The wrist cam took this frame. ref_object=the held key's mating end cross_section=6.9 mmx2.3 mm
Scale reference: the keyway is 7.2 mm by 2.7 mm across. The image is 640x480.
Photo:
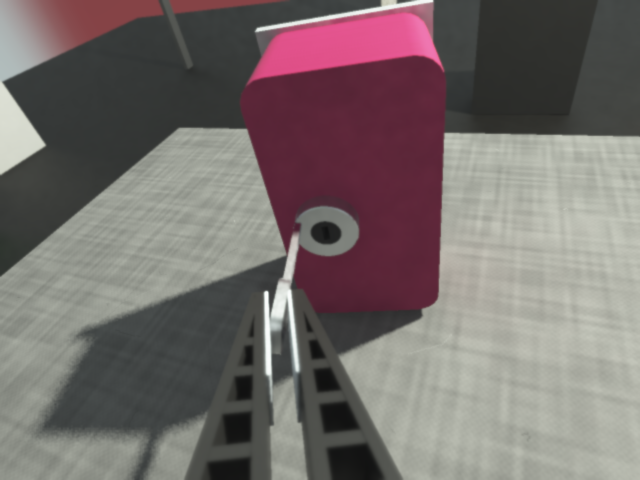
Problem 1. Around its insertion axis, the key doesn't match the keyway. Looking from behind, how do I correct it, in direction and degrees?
Counter-clockwise by 14°
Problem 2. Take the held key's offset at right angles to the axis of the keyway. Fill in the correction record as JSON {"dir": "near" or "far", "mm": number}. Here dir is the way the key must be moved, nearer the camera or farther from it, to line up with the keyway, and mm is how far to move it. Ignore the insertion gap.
{"dir": "far", "mm": 8.5}
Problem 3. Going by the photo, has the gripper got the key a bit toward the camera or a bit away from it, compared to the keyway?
A bit toward the camera, 8.5 mm.
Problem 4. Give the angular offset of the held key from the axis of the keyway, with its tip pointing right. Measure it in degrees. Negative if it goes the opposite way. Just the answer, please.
1
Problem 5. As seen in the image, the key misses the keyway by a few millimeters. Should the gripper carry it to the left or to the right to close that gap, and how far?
To the right, 11.2 mm
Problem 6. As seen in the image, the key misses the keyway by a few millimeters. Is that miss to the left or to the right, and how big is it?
To the left, 11.2 mm
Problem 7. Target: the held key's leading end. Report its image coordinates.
(298, 224)
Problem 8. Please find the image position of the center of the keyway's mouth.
(326, 233)
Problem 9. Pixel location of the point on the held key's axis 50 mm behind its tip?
(276, 336)
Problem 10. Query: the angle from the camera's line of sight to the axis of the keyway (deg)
42 degrees
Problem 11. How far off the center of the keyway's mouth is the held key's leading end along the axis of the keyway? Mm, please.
6.8 mm
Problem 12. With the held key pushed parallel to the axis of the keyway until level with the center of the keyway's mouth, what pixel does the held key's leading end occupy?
(300, 213)
